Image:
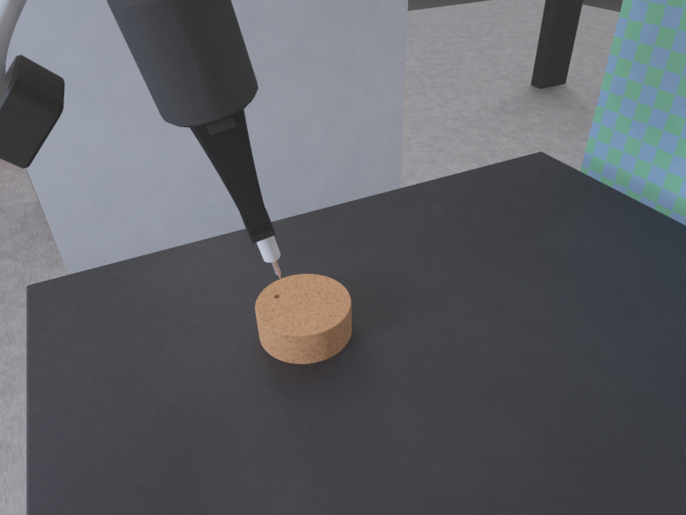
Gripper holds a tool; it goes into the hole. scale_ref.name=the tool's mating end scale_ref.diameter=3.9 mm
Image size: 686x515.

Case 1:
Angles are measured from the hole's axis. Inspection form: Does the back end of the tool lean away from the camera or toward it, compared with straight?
The back end leans 7° toward the camera.
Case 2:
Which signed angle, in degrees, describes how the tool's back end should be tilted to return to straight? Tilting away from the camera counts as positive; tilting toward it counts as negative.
+7°
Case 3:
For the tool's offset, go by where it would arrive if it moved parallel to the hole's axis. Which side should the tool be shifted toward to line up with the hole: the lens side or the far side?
the far side
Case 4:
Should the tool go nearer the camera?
No
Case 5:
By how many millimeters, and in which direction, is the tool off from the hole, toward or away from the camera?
3 mm toward the camera
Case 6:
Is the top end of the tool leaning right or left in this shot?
Left.
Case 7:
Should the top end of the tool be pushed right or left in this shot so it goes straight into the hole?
Right.
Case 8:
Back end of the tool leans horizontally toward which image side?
Left
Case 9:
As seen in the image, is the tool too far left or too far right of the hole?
Too far right
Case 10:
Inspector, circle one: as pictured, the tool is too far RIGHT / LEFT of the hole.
Right
